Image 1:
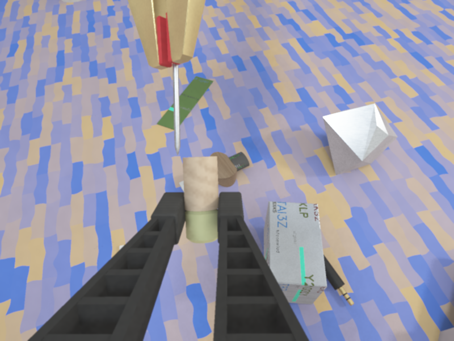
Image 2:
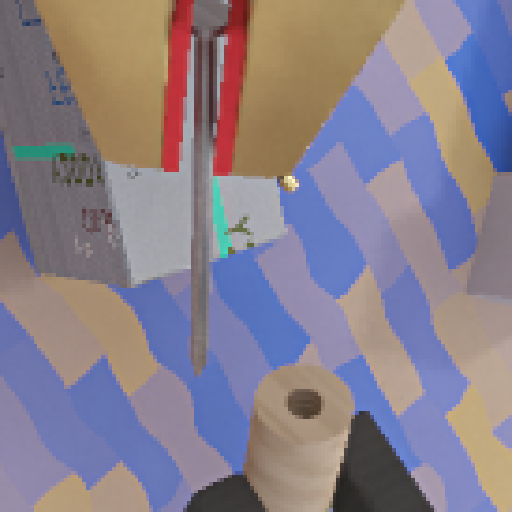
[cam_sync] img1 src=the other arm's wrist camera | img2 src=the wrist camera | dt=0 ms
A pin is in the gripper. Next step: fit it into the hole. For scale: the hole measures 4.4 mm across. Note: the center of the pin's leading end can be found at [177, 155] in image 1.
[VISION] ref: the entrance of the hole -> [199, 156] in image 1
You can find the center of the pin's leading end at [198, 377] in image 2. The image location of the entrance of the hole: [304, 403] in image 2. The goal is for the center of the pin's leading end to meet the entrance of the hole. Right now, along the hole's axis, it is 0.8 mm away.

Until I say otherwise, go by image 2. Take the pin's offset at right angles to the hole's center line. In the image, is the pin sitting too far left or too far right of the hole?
Left

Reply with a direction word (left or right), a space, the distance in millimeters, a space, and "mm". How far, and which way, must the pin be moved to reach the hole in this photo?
right 13 mm

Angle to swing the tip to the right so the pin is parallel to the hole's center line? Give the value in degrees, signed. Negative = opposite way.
-4

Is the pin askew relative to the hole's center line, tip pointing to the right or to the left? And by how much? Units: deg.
4° right

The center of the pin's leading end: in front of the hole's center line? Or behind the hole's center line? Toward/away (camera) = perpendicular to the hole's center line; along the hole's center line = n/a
Behind

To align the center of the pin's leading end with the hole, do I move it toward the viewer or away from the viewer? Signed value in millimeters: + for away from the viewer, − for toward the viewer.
-1

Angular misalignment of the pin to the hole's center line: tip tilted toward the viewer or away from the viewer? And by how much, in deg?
5° toward

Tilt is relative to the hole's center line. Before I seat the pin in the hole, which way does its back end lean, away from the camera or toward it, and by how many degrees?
Away from the camera, by 5 degrees.
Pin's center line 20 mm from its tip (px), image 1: [176, 101]
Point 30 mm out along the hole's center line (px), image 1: [195, 65]
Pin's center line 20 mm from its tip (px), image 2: [201, 245]
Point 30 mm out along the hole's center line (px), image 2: [343, 217]
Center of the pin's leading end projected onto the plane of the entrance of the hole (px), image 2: [197, 381]
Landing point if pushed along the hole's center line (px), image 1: [177, 157]
